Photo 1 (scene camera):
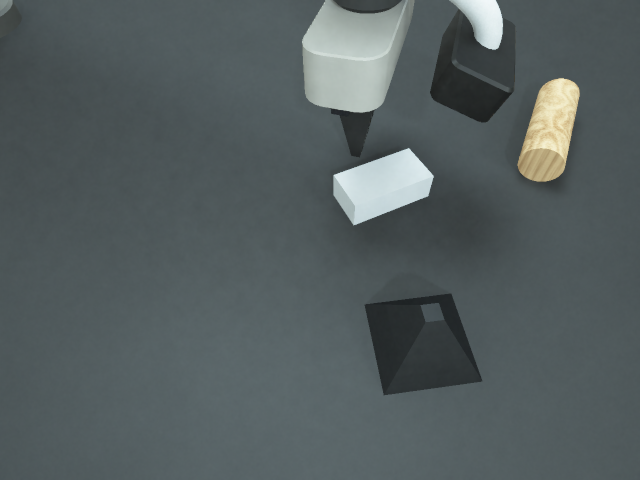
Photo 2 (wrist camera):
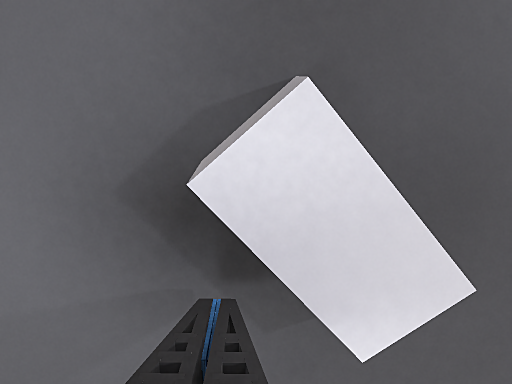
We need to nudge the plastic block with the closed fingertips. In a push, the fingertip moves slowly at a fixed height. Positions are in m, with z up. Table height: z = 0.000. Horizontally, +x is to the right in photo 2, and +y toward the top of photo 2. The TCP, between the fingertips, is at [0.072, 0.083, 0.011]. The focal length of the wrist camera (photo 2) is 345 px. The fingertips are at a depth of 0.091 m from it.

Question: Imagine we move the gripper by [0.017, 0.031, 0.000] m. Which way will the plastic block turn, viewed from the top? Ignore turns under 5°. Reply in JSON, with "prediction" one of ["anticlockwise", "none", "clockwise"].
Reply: {"prediction": "clockwise"}

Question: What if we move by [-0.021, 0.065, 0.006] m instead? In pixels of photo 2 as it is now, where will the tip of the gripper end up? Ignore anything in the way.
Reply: [90, 37]

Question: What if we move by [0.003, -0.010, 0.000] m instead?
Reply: [228, 339]
